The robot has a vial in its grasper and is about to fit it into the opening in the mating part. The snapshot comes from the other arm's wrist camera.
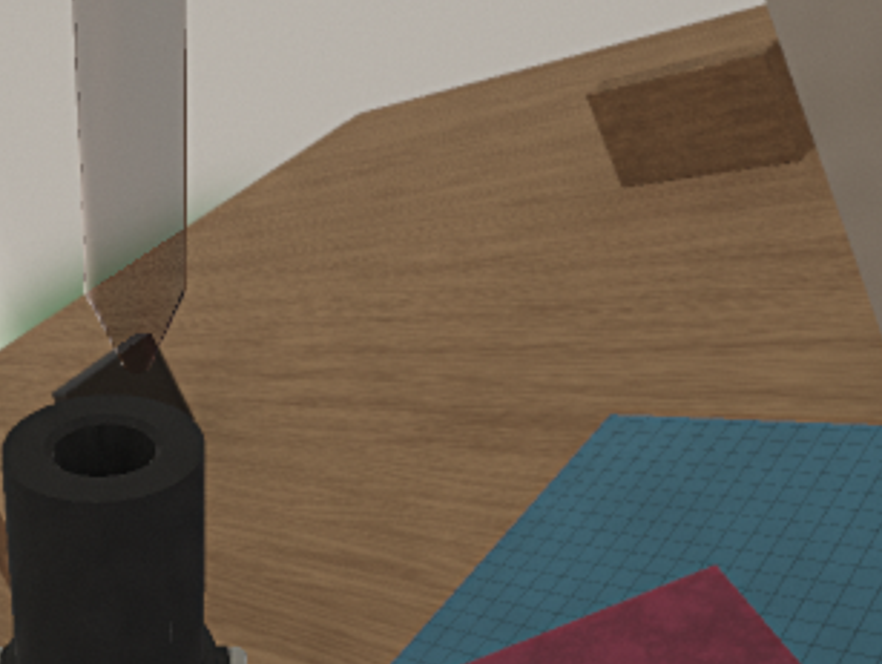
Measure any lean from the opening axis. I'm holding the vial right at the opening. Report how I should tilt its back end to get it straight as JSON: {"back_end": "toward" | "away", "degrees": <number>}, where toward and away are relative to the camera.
{"back_end": "away", "degrees": 4}

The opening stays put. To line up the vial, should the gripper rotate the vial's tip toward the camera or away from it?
Rotate the tip 4° toward the camera.

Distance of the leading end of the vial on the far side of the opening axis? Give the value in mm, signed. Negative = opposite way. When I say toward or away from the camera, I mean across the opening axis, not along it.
2

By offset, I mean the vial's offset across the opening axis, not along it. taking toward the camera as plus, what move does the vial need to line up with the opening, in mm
+2 mm
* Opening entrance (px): (103, 443)
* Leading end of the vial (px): (137, 367)
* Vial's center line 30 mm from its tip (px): (131, 80)
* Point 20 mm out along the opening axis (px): (97, 262)
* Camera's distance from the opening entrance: 11.4 cm
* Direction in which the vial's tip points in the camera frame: [0.00, 0.91, 0.41]
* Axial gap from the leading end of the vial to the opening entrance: 8 mm
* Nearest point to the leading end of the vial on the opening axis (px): (101, 376)
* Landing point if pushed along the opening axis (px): (138, 434)
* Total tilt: 4°
